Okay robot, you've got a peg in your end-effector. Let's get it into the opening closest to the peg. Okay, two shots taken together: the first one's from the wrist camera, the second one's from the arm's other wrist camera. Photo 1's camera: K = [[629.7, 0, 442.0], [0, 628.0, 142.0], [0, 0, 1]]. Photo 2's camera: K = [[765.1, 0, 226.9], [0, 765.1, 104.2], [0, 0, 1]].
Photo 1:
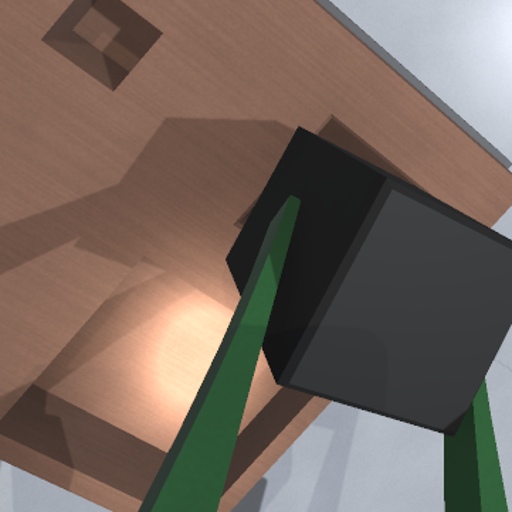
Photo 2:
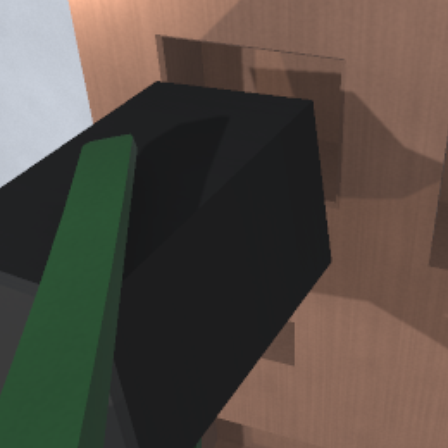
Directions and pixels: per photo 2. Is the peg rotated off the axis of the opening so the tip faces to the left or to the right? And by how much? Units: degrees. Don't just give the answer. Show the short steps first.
Tip at (245,167)
30 mm back along its center line: (158,251)
If it were straight, that would be at (194,276)
The difference has a component of 43.7 px to the left
At about 5.72 px/mm, that's 43.7 / 5.72 = 7.6 mm
Its rear end leans asin(7.6 / 30) = 15° that way, so its tip points to the right
So: 15° right

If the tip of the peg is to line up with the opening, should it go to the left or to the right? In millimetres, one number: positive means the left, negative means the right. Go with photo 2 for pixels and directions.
+2.9

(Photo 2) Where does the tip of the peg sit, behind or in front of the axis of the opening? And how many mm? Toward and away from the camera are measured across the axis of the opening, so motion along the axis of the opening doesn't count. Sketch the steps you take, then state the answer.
Photo 2: tip at (245,167), opening at (250,125)
Photo 1: tip at (325,219), opening at (339,212)
Let g be the gap along the axis, d the offset away from photo 2's camera, and s the offset to the right in photo 2
s ≈ 2.9 mm
In photo 2 it looks 8.1 mm out along the axis: 0.66 g + 0.75 d - 0.01 s = 8.1
In photo 1 it looks 1.1 mm out along the axis: 0.38 g - 0.87 d + 0.31 s = 1.1
Solving: g = 8.4 mm, d = 3.4 mm
So: 3.4 mm behind

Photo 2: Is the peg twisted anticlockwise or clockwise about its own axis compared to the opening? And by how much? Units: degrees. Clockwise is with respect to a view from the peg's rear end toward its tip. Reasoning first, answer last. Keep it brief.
Across its tip, its midline runs from (233,92) to (257,235)
Matched to the opening, that would run from (246,95) to (245,231)
So it's rolled about 10° anticlockwise
So: 10° anticlockwise

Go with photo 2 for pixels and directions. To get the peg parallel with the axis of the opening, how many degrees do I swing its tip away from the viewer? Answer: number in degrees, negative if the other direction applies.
-1
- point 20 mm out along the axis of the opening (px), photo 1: (344,244)
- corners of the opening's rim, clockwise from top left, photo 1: (331,118), (435,202), (347,298), (238,224)
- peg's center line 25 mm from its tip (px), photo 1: (356,250)
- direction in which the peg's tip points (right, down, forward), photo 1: [-0.44, -0.16, 0.88]
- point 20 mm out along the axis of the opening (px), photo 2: (219,187)
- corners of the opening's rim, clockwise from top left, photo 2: (160,39), (340,62), (335,205), (177,175)
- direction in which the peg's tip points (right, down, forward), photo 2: [0.53, -0.43, 0.73]
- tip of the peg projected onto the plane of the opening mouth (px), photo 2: (257,142)
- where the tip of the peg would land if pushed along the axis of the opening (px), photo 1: (324,207)
